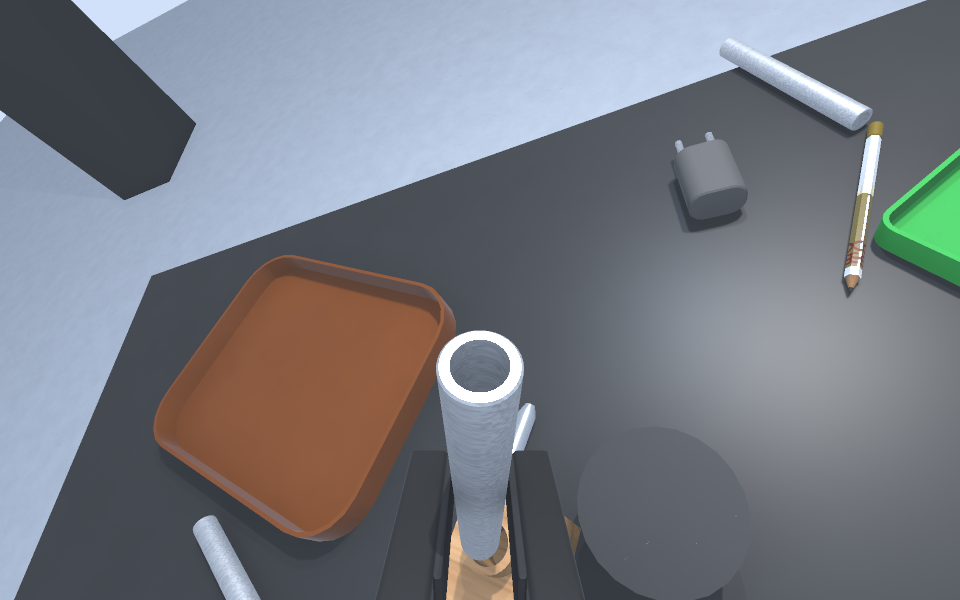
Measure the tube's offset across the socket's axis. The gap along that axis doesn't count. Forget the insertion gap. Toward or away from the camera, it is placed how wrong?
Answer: Too much toward the camera
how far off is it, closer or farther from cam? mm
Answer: closer, 0.8 mm
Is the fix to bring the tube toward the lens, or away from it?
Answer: Away from the lens, 0.8 mm.
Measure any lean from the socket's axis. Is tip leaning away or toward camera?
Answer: away
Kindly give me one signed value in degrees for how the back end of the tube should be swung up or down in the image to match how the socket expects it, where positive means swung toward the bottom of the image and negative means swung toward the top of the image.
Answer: +11°
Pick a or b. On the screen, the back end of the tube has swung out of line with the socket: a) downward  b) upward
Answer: b
